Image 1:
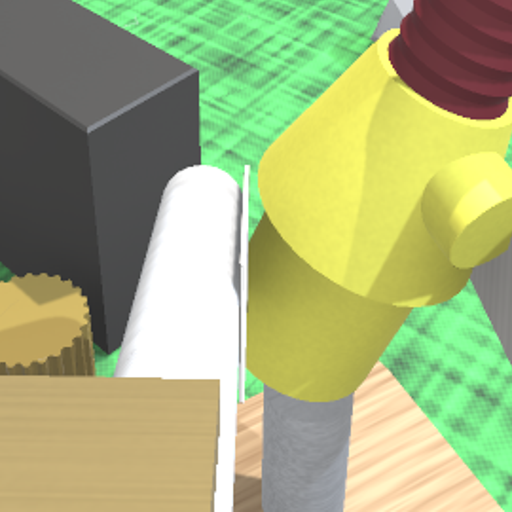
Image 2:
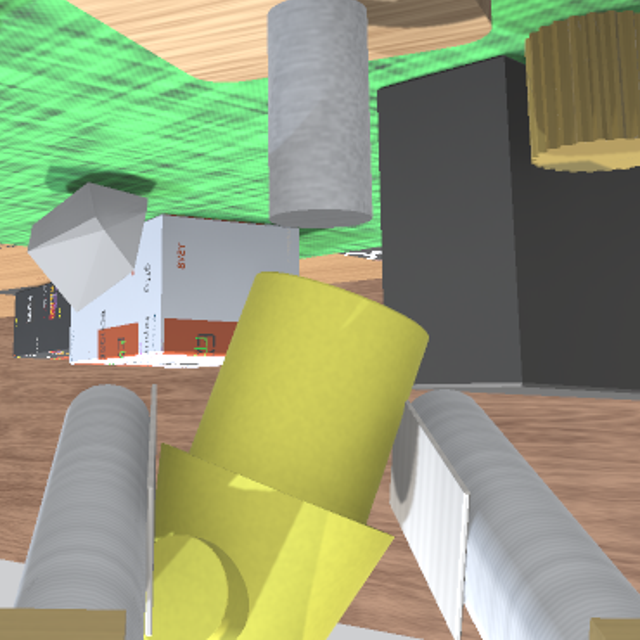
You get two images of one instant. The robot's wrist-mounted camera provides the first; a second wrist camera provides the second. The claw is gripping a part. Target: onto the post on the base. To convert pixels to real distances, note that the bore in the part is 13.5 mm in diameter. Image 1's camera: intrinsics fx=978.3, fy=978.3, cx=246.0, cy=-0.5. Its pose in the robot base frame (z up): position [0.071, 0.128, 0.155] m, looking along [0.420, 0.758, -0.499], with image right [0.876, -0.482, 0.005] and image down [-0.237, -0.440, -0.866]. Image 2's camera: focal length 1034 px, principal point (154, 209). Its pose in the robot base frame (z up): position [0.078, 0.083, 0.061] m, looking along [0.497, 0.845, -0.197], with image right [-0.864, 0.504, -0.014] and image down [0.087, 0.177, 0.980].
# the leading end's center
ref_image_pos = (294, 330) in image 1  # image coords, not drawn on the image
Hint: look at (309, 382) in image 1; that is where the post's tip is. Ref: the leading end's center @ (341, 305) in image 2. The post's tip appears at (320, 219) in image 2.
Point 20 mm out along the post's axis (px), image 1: (314, 284)
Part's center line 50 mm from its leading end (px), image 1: (459, 55)
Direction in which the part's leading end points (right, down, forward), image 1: [-0.36, 0.80, 0.48]
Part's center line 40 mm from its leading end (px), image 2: (230, 615)
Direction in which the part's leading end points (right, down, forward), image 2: [0.37, -0.91, 0.19]
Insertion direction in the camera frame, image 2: [0.01, -0.98, 0.20]
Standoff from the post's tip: 11.2 mm
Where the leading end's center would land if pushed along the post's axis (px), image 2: (339, 219)
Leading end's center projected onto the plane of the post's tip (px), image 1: (292, 383)
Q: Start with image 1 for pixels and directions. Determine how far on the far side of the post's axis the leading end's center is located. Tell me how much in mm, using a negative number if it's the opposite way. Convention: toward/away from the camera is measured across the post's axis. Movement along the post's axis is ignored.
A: -0.4
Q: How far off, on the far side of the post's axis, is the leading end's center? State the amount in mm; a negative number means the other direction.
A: -0.4
